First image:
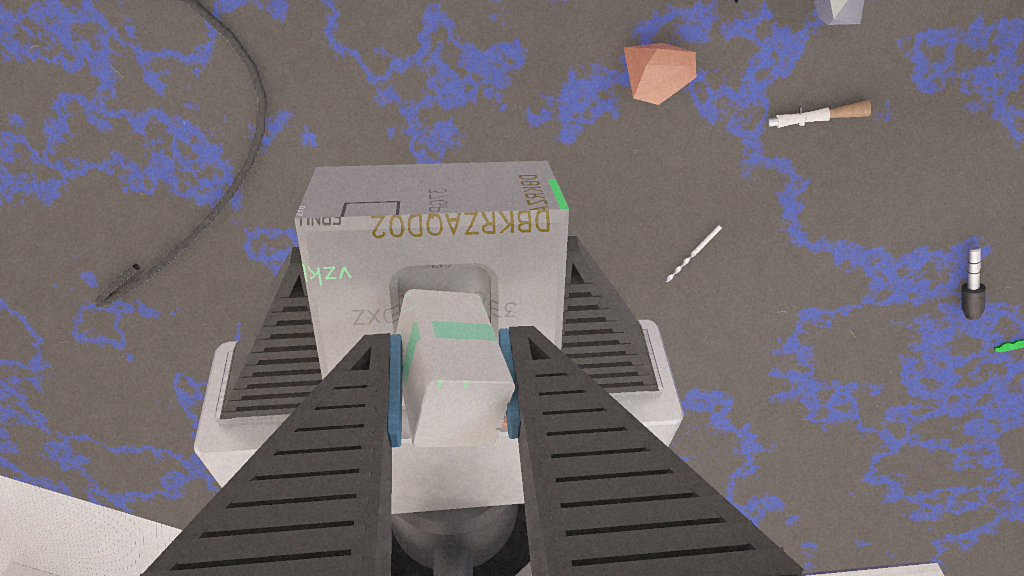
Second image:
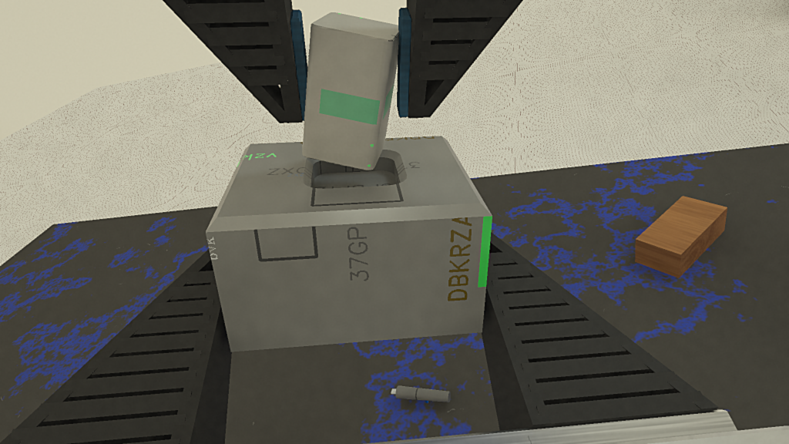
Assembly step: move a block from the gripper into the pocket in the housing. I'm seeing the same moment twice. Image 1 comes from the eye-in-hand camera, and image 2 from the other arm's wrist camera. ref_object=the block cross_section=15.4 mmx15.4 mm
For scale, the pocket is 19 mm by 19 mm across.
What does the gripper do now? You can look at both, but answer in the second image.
Swing the block's back end 9.3° left and 5.1° to the far side, pivoting on its leading end. Turn it 14.3° counterclockwise, as seen from its back end. Move the block 2 mm right. Then push it straight in.
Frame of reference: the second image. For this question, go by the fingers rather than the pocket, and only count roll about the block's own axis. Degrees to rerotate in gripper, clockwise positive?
-14.7°
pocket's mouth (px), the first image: (445, 311)
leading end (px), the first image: (436, 322)
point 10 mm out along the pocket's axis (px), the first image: (446, 339)
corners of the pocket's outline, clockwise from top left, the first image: (395, 273), (491, 268), (491, 346), (402, 351)
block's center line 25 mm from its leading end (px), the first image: (462, 410)
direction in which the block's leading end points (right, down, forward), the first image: [-0.27, -0.57, 0.78]
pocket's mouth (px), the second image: (354, 167)
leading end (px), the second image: (345, 150)
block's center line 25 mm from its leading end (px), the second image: (358, 31)
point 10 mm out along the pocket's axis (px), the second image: (352, 123)
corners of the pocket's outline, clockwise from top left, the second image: (313, 154), (393, 150), (401, 181), (309, 186)
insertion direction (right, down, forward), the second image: [0.01, 0.88, 0.47]
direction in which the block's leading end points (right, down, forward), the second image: [-0.16, 0.84, 0.52]
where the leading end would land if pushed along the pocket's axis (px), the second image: (346, 167)
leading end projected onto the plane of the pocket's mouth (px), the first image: (436, 311)
